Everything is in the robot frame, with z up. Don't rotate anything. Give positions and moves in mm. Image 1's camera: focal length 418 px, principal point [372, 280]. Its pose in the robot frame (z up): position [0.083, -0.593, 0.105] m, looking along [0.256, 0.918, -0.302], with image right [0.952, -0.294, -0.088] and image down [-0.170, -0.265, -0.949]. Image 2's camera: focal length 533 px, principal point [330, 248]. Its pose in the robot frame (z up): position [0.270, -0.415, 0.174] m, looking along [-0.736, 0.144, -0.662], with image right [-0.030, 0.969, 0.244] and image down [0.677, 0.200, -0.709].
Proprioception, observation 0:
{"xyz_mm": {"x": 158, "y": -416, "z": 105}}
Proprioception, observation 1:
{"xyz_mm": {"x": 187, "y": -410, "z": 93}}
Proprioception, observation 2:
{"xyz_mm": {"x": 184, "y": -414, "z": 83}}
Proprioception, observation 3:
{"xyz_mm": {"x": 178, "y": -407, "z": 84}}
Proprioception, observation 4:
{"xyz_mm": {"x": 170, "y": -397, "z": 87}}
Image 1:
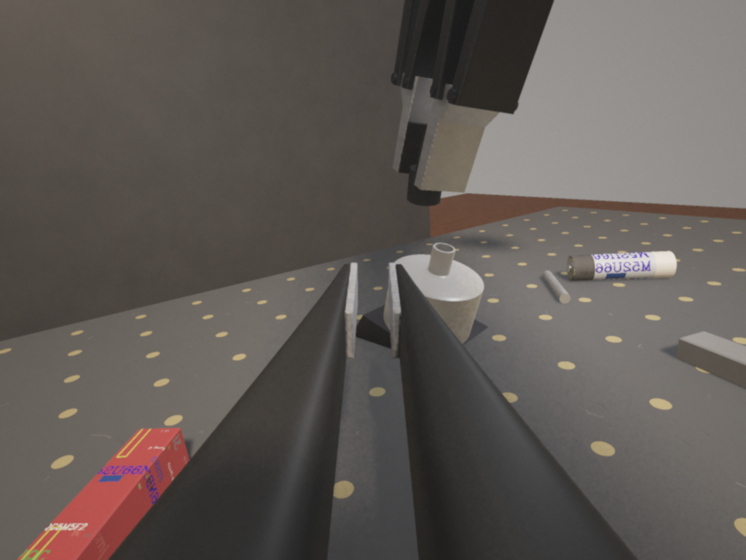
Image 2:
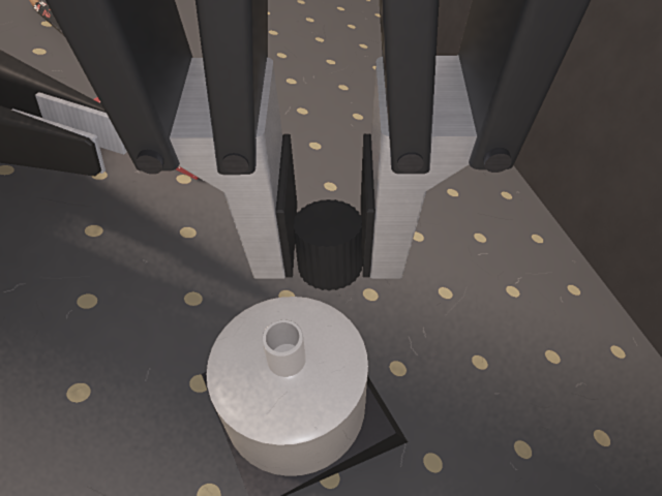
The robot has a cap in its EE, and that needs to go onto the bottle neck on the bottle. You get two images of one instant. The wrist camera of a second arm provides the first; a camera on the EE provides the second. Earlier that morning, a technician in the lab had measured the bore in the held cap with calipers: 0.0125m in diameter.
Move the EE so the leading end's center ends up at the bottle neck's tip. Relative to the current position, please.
{"x": 7, "y": -8, "z": -25}
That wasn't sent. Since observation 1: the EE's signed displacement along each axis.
{"x": -17, "y": 13, "z": -6}
